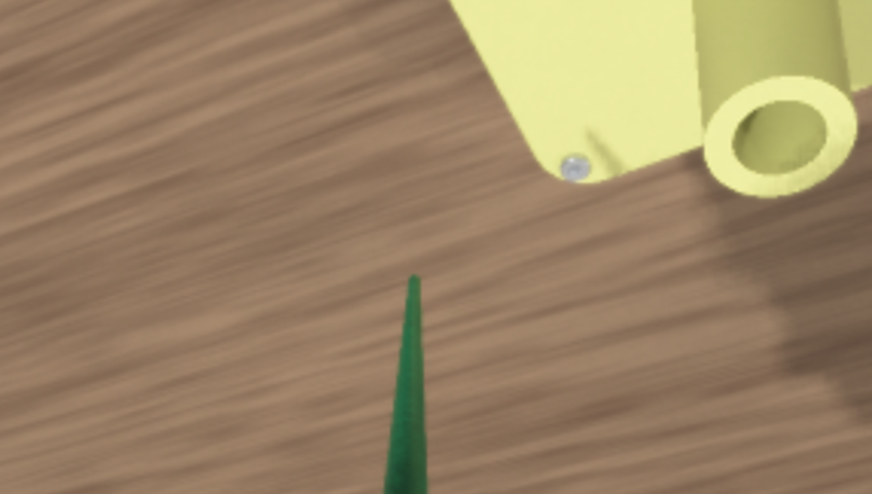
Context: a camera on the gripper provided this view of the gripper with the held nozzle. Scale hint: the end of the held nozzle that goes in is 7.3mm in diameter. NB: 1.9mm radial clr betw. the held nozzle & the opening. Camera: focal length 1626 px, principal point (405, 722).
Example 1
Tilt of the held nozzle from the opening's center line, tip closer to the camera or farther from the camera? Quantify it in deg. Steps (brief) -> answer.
If it were straight, the held nozzle would be seen about 45° from end-on
It's seen about 45° from end-on
Its tail end leans 45 - 45 = 0°
Final answer: 0°
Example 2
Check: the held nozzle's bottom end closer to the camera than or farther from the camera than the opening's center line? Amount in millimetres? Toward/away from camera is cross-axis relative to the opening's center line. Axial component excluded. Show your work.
Tip at (414, 279), opening at (779, 138)
Gap along the axis ≈ 12.8 mm
Pushed straight in, it lands at (417, 204)
Its miss has a component of 38.6 px farther from the camera
Scale that way ≈ 6.42 px/mm
Offset = 38.6 / 6.42 = 6.0 mm
Final answer: 6.0 mm farther
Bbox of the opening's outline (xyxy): [732, 100, 827, 175]
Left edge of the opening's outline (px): (731, 142)
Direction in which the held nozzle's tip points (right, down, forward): [0.03, -0.87, 0.49]
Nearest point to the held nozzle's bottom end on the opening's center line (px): (788, 215)
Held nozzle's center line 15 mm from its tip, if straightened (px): (410, 373)
